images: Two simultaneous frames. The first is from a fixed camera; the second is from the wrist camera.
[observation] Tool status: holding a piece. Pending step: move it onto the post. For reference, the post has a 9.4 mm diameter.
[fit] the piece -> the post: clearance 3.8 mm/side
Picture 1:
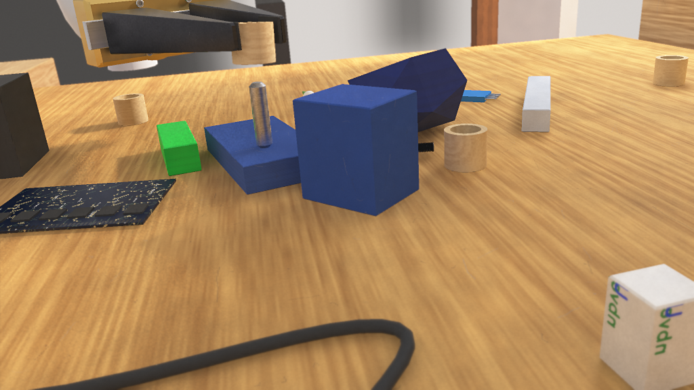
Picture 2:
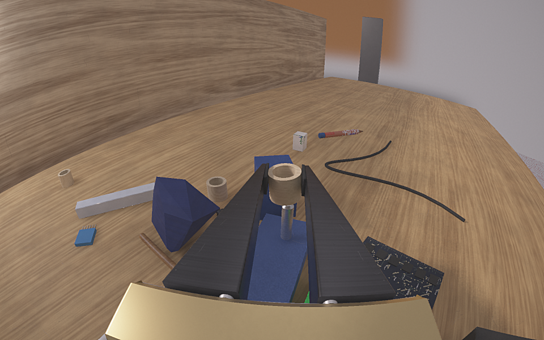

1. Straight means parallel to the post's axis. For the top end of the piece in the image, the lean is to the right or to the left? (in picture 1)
right

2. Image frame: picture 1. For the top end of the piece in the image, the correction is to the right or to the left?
left

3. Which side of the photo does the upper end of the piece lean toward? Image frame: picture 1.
The right.

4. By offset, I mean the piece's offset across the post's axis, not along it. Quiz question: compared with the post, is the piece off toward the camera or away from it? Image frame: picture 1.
Away from it

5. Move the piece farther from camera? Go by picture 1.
No

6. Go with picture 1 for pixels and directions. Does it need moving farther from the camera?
No.

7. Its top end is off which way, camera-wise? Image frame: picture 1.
Away from the camera.
